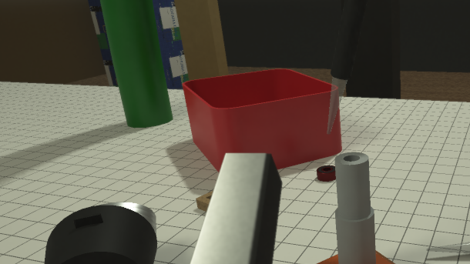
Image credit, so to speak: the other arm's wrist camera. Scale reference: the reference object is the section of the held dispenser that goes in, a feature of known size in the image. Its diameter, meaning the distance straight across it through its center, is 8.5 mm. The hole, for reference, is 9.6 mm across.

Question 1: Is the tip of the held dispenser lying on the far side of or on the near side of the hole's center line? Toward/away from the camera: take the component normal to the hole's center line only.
far side
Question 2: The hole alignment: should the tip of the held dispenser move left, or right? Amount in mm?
right, 12 mm
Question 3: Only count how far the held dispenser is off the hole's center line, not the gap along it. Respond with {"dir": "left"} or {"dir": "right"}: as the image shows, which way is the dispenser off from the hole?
{"dir": "left"}
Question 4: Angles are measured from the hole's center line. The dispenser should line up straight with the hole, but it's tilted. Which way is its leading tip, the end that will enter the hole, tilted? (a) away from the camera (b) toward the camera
a
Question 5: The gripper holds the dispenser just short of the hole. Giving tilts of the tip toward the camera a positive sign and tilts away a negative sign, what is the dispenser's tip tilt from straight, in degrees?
-2°
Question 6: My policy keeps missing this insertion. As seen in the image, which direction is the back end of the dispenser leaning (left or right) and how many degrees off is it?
Right, 15 degrees
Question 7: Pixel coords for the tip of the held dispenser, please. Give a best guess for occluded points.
(328, 133)
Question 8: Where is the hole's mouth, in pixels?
(351, 158)
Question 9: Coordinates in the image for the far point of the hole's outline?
(351, 155)
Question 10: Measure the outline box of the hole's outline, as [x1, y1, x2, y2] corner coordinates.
[343, 155, 360, 161]
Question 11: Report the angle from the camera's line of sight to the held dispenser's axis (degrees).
69°
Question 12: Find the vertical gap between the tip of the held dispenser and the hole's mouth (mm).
13 mm
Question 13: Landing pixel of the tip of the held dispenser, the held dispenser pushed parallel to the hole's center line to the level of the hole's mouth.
(329, 154)
